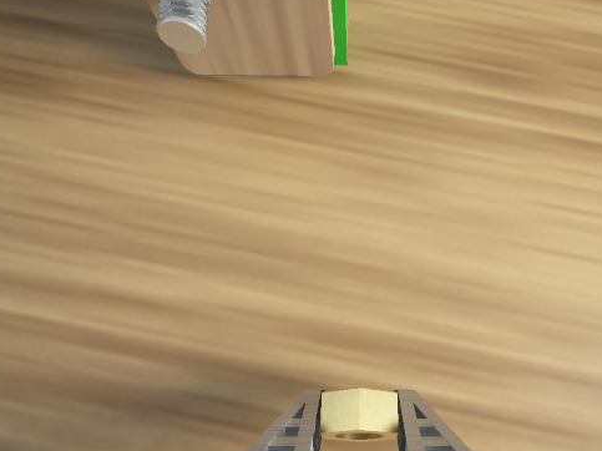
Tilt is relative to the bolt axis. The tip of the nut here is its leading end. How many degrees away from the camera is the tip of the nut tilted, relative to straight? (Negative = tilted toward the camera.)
14°

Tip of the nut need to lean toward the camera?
Yes

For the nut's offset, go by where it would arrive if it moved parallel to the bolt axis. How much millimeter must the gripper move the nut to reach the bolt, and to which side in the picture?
33 mm to the left

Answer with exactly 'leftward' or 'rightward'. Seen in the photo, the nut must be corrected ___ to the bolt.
leftward

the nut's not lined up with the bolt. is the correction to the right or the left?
to the left

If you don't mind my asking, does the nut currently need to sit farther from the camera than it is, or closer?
closer

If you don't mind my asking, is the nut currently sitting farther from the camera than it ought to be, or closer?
farther

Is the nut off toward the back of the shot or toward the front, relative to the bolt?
Toward the back

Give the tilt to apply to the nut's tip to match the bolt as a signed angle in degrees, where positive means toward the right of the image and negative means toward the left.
-3°

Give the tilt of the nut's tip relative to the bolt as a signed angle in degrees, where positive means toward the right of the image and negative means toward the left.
+3°

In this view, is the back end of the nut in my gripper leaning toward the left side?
Yes
